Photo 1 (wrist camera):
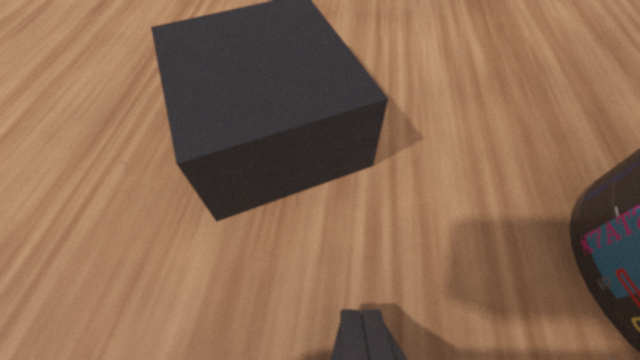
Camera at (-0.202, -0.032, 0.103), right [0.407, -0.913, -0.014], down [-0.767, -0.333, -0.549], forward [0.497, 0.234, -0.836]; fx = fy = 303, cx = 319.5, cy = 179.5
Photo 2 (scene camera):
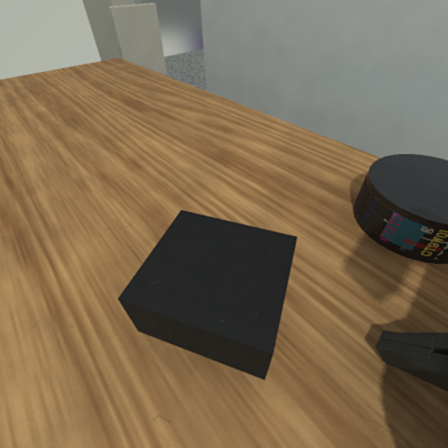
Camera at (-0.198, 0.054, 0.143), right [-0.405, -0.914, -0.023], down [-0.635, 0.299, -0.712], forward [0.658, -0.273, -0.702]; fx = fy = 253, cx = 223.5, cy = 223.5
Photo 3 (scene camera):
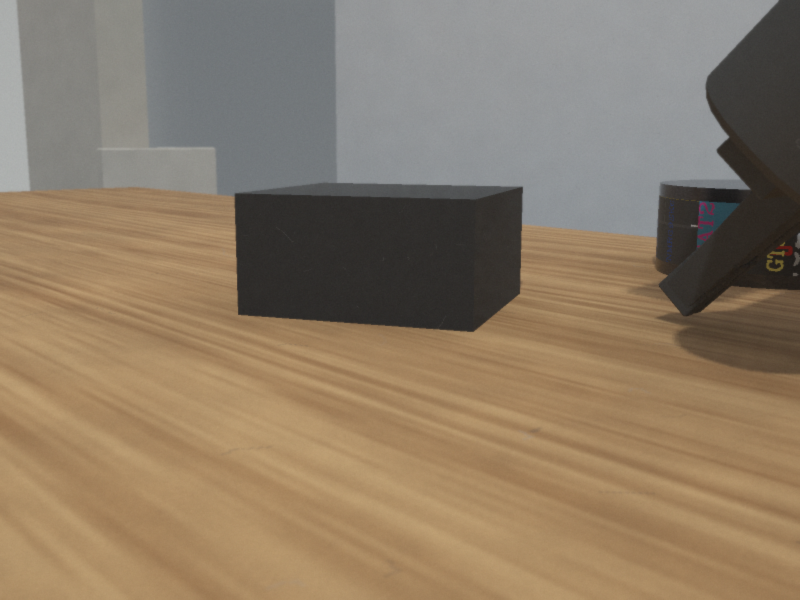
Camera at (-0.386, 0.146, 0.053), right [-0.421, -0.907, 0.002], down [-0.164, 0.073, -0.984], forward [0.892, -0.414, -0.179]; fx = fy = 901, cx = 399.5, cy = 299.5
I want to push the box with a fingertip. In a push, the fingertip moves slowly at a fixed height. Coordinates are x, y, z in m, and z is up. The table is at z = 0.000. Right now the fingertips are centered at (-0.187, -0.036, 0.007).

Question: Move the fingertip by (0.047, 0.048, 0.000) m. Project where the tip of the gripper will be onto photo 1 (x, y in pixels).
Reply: (287, 155)

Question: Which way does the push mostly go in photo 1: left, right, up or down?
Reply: up

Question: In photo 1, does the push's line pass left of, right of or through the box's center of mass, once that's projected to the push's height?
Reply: Through it

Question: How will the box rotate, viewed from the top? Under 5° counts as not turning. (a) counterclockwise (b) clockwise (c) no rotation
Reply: c
